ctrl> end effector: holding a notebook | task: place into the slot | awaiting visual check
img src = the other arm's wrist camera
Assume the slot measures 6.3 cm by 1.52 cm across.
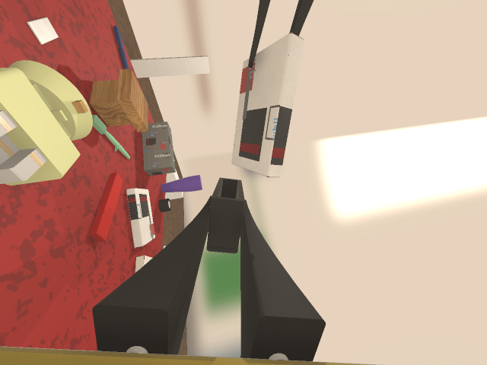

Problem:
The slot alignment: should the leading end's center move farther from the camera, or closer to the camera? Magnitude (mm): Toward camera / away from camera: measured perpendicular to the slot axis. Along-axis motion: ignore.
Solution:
Can't tell exactly from this view: probably between 11.0 mm closer and 3.0 mm farther. A closer look or another angle would help.
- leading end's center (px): [252, 169]

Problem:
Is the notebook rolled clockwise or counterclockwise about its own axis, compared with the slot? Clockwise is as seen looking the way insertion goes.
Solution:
counterclockwise

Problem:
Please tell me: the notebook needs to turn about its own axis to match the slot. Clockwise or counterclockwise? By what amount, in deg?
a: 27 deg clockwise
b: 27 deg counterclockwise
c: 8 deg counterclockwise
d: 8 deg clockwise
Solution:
a
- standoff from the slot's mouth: 17.1 mm
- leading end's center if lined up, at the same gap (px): [231, 167]
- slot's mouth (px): [229, 186]
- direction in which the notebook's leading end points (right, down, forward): [-0.13, 0.97, 0.21]

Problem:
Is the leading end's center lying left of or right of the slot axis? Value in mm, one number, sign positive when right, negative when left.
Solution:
+17.7

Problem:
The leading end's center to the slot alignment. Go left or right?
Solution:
left
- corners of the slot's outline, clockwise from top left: [223, 178], [237, 180], [239, 199], [217, 196]

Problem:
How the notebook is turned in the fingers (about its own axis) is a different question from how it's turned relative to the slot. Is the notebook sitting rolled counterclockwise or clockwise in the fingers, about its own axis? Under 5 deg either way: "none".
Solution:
counterclockwise
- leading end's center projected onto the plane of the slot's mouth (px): [249, 188]
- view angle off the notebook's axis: 82 deg
